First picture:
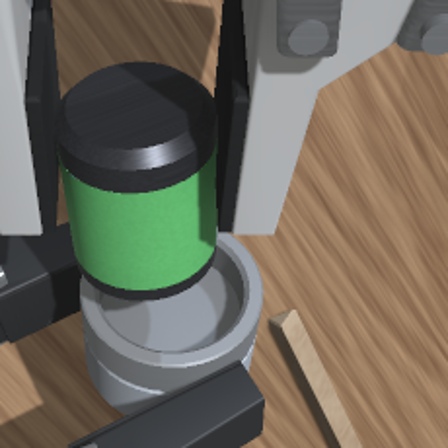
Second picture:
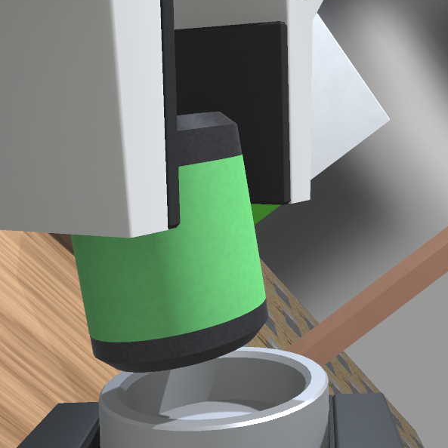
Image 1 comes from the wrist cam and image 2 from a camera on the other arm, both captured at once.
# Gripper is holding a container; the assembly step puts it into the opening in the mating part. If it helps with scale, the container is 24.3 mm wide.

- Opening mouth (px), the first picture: [171, 286]
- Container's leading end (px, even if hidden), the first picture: [146, 256]
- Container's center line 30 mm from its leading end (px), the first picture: [134, 114]
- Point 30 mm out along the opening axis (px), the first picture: [178, 172]
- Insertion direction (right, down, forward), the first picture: [0.00, 0.48, 0.88]
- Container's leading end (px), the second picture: [185, 344]
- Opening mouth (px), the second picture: [217, 380]
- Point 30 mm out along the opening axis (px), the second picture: [212, 178]
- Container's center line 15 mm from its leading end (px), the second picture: [167, 241]
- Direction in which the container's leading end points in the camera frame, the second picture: [0.15, 0.99, 0.08]
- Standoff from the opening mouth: 6 mm
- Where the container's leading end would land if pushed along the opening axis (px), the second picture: [187, 389]
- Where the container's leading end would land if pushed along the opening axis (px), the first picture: [146, 277]
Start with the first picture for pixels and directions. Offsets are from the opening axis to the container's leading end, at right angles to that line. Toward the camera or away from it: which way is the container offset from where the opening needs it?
Away
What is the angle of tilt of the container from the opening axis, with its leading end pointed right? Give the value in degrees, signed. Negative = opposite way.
4
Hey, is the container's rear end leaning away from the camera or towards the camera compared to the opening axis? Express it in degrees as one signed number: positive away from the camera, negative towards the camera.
7
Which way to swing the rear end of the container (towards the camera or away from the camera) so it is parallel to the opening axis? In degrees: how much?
Towards, 7°
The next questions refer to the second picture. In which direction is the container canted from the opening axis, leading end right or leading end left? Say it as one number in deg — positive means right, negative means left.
8
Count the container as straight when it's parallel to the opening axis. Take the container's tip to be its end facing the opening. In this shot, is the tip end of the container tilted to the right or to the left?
It's tilted to the right.
